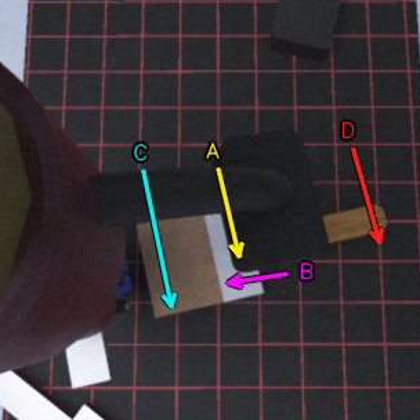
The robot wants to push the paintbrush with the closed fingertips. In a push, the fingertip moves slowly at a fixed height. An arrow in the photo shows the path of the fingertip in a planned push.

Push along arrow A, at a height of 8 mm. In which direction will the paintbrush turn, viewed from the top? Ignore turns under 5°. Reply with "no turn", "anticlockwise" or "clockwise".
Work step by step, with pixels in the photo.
The push goes from (218, 169) to (238, 255).
In the photo, it goes mostly down.
The center of mass is at (238, 250).
The push's line passes through the center of mass.
Pushing down, through the center of mass, slides it with almost no turn.
Answer: no turn
